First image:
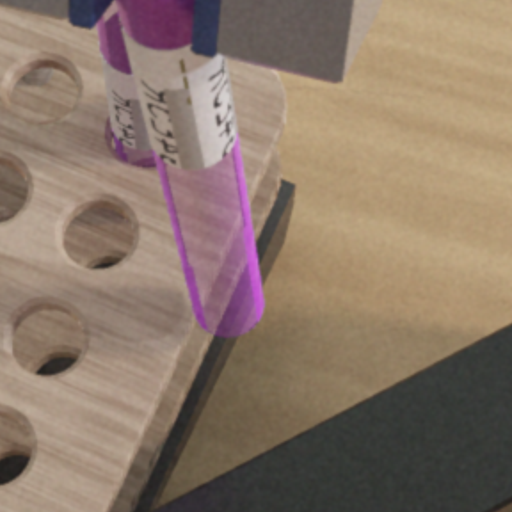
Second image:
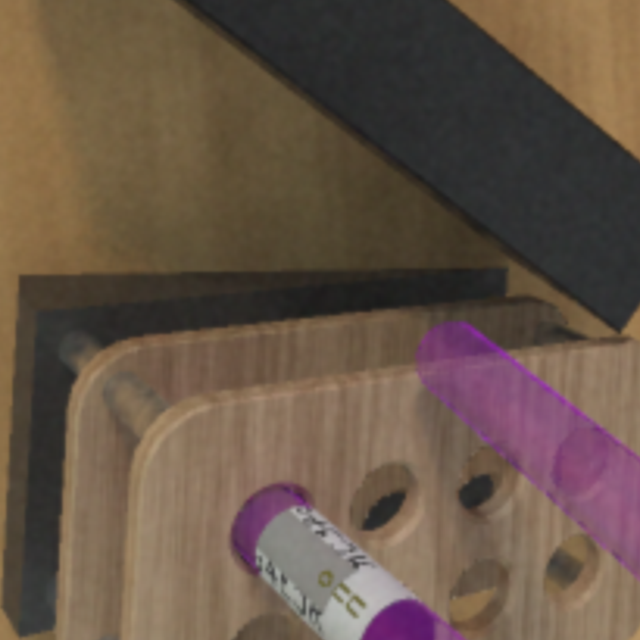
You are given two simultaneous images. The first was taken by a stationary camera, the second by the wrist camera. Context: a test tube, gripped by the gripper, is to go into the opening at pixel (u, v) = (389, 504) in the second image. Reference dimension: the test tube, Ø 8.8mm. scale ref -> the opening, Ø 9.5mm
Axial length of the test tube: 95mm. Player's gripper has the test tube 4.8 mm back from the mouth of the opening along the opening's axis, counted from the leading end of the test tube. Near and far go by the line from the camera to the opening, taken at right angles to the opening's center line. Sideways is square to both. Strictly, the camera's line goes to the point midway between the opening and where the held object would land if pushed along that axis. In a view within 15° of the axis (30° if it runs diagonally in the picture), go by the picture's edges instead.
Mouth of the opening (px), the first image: (97, 232)
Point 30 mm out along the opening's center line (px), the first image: (80, 147)
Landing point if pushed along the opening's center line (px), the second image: (425, 342)
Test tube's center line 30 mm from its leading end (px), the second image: (584, 469)
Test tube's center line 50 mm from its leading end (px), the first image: (190, 119)
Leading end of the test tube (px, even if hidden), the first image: (228, 306)

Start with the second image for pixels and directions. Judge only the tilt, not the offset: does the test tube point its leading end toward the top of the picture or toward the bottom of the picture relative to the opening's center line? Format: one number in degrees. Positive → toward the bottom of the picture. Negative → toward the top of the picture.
-7

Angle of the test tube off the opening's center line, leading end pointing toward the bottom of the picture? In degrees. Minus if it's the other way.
-7
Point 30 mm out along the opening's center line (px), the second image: (531, 613)
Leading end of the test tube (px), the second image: (445, 353)
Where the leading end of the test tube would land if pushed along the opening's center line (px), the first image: (228, 317)
